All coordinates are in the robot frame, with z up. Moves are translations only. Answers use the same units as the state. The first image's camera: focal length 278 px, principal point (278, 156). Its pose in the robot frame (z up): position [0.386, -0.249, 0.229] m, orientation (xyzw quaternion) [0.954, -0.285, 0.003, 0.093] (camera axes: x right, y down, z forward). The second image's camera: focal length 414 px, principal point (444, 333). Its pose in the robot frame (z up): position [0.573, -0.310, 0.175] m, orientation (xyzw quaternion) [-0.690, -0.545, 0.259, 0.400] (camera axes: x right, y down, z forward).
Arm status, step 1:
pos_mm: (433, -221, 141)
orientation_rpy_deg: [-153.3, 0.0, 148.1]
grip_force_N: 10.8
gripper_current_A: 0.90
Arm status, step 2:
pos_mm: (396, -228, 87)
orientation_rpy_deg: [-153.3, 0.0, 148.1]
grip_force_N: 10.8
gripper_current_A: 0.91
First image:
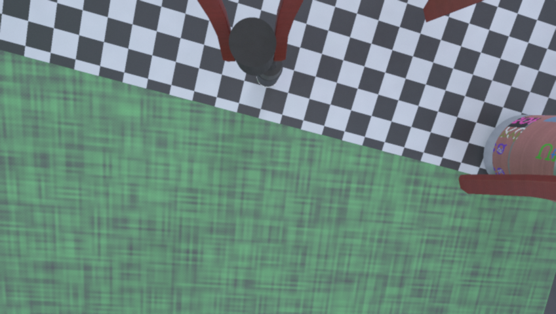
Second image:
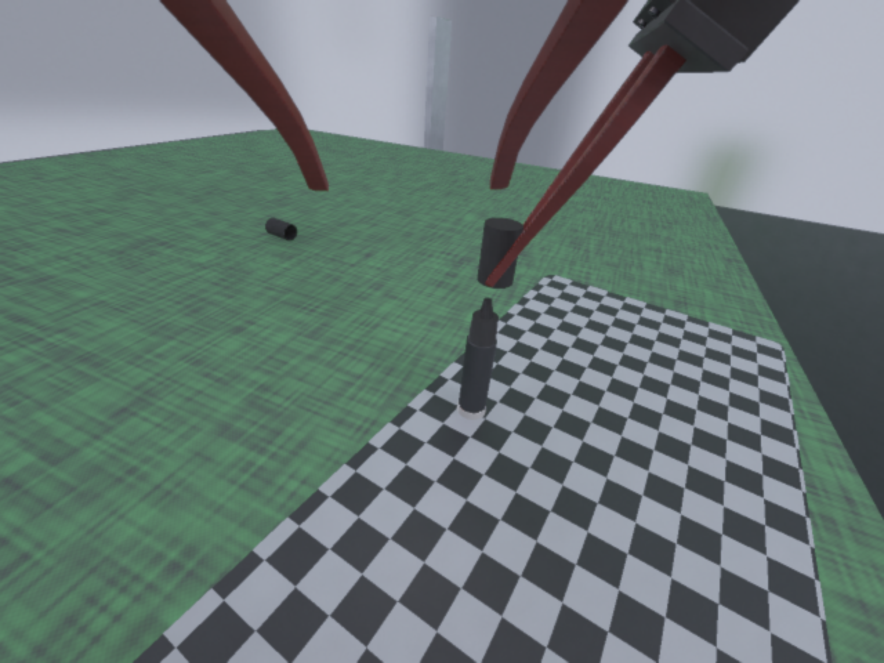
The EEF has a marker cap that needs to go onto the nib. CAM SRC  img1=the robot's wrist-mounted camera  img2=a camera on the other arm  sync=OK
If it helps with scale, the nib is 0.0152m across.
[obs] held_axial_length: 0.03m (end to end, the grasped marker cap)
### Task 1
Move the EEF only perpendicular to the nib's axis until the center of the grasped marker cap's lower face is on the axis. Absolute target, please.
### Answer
(402, -233, 87)
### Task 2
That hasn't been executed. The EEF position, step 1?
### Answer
(433, -221, 141)
